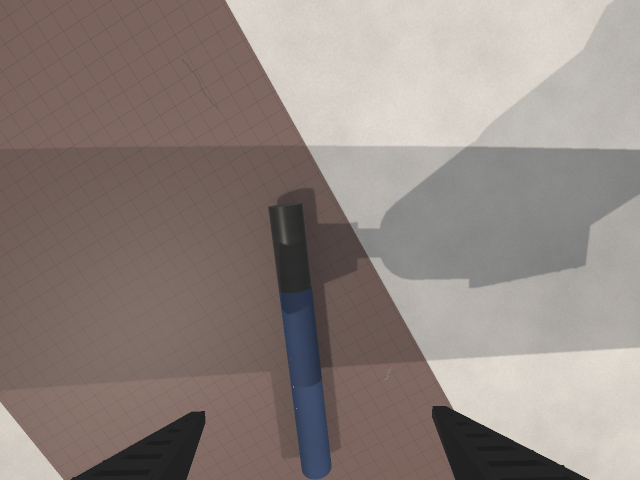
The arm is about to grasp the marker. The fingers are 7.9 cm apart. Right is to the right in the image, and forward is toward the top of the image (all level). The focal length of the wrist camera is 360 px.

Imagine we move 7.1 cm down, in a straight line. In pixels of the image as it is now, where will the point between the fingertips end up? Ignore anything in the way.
[317, 328]

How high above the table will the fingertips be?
-0.8 cm

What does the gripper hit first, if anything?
The table
